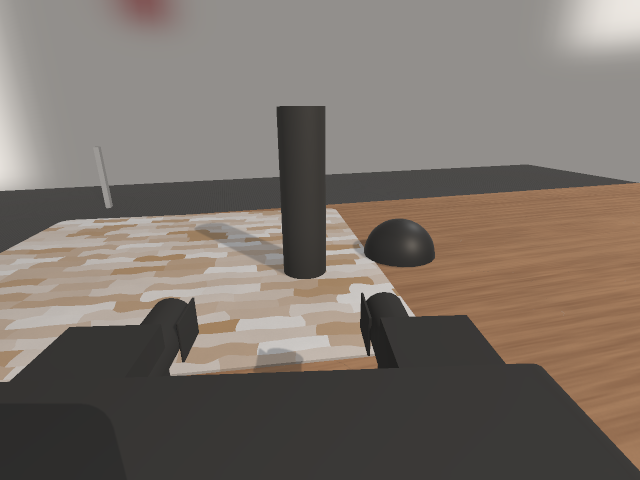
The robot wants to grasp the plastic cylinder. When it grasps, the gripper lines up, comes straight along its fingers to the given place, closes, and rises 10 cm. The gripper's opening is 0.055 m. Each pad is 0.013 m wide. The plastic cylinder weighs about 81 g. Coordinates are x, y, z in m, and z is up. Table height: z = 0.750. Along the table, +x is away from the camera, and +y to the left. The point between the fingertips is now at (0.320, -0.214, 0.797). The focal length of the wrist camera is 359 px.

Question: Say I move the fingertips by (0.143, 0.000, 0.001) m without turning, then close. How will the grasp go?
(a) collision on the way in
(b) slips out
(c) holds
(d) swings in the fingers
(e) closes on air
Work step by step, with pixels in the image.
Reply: Open fingertips: (262, 207) and (339, 205)
Their height above the table: 0.048 m
Way in: clear.
The fingers overlap it by 0.019 m from their tips.
Width at the pads: 0.031 m
Once gripped, the pads press on it head-on.
Weight: about 81 g
Center of mass: (303, 194)
The pads can hold that.
Answer: c

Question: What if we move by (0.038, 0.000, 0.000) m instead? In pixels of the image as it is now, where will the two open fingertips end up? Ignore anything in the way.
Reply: (225, 268) and (351, 265)

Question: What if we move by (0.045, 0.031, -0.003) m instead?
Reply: (160, 268) and (282, 265)
